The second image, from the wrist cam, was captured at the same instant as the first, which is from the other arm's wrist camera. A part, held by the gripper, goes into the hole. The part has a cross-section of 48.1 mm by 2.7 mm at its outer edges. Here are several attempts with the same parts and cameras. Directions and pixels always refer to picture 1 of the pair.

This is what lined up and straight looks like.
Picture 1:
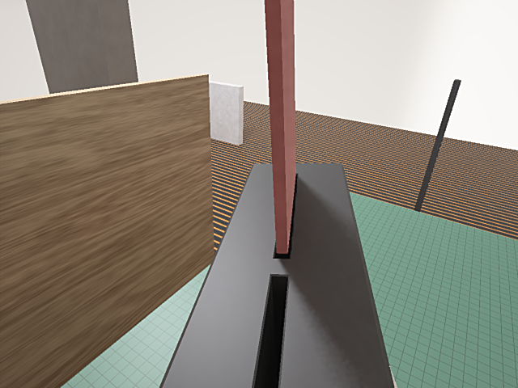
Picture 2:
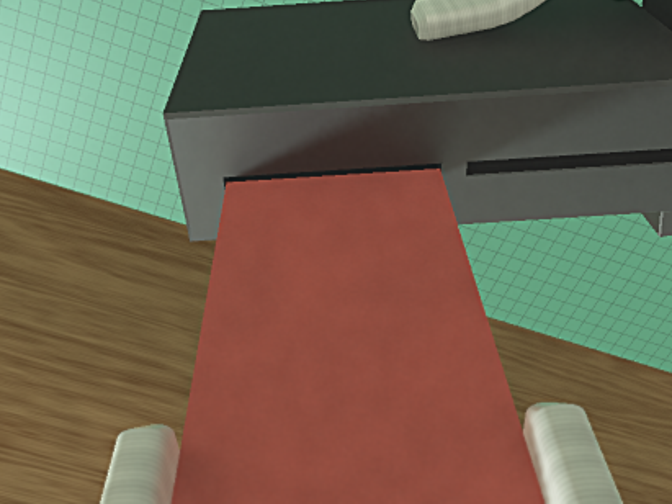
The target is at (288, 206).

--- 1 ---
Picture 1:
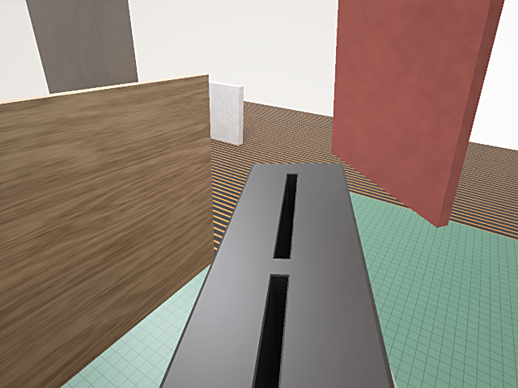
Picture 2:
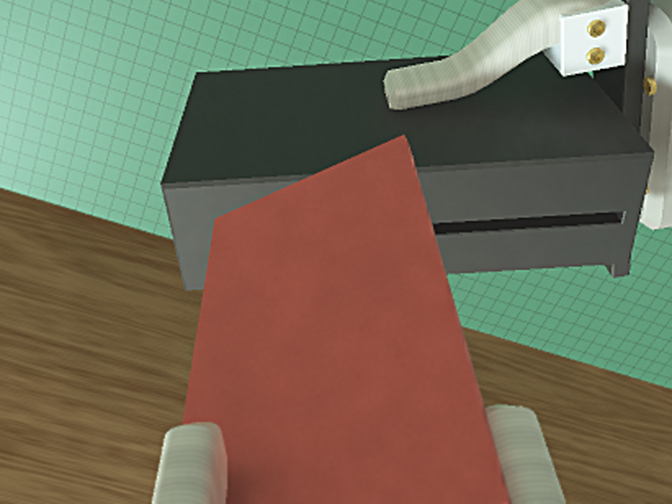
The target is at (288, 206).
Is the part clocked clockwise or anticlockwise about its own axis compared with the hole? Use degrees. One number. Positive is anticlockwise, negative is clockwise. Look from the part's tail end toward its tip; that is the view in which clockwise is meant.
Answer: 24
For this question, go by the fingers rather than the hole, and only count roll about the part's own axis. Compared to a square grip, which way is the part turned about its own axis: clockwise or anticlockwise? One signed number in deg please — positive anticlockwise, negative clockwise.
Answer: 24
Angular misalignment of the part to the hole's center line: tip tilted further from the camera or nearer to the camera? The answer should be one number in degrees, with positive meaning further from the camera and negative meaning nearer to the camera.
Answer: 1
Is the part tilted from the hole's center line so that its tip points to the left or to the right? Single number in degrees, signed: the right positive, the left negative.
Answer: 0
